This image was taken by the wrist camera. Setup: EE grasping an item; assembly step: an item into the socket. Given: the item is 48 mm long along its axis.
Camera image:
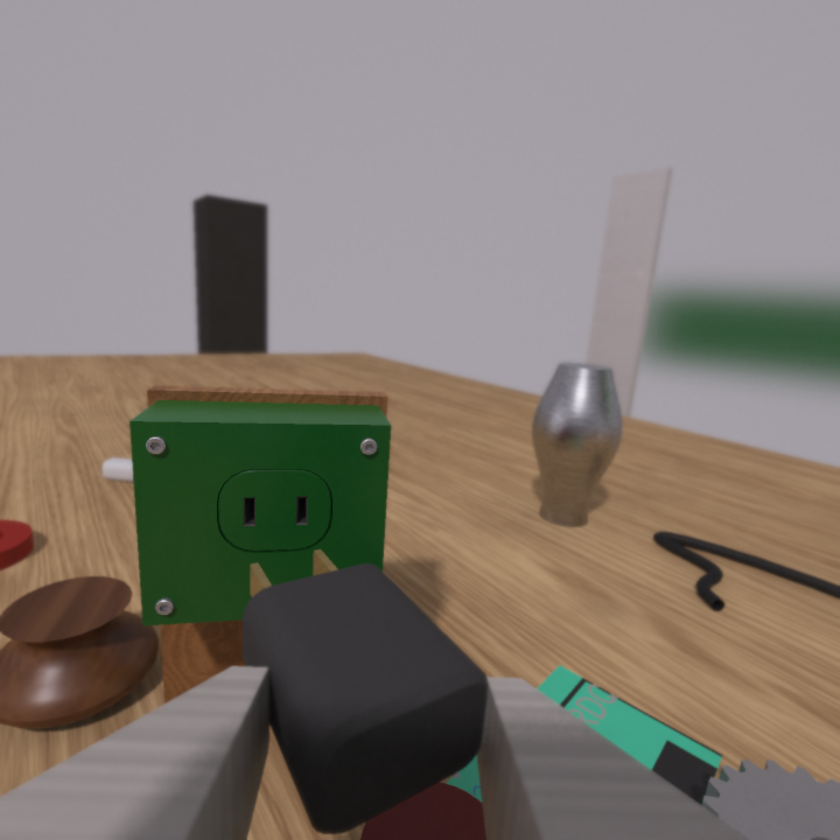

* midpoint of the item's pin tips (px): [285, 569]
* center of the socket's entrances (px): [276, 511]
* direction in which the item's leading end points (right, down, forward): [-0.53, -0.24, 0.82]
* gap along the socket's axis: 28.2 mm
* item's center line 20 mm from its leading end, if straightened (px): [281, 634]
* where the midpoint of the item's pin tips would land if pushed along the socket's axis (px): [289, 511]

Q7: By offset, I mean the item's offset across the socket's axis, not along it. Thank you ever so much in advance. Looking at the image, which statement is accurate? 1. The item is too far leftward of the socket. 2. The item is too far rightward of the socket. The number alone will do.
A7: 2

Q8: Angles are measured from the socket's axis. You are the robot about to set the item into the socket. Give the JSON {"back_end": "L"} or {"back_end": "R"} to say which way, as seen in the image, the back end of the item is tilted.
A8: {"back_end": "R"}

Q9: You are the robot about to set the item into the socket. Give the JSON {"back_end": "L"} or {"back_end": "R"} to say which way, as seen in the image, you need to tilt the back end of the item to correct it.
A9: {"back_end": "L"}

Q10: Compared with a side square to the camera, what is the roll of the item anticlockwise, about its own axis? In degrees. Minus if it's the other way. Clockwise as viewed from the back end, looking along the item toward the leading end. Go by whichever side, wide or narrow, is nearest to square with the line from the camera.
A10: -29
